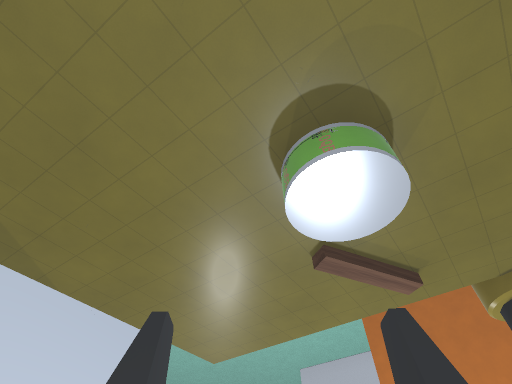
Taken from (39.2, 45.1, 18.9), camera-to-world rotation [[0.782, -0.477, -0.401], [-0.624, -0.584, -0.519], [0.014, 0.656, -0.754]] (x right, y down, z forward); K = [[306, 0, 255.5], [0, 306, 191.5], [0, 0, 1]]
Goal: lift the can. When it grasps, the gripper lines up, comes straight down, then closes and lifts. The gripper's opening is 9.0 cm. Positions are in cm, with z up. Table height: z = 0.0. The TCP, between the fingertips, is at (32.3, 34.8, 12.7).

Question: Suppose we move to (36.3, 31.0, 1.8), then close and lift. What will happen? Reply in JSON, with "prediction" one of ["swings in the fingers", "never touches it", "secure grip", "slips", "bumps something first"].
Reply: {"prediction": "secure grip"}

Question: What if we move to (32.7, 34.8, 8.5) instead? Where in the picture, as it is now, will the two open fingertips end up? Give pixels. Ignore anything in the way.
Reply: (192, 237) and (365, 235)

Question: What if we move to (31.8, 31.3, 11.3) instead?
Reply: (221, 319) and (394, 317)

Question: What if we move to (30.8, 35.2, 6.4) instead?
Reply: (169, 220) and (322, 218)

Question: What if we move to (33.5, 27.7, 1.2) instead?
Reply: (275, 208) and (386, 207)
